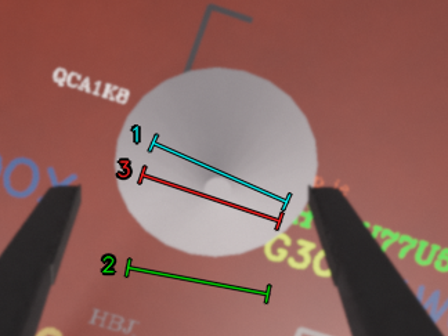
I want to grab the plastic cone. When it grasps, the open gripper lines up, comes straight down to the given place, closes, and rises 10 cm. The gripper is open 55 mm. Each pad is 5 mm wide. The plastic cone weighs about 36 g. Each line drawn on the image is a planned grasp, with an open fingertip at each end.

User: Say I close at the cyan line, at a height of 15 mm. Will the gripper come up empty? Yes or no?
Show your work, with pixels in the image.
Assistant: Open fingertips: (153, 142) and (286, 201)
Way in: clear.
The fingers overlap it by 7 mm from their tips.
They meet a corner or a slope.
That's too steep for friction to hold.
Answer: Yes
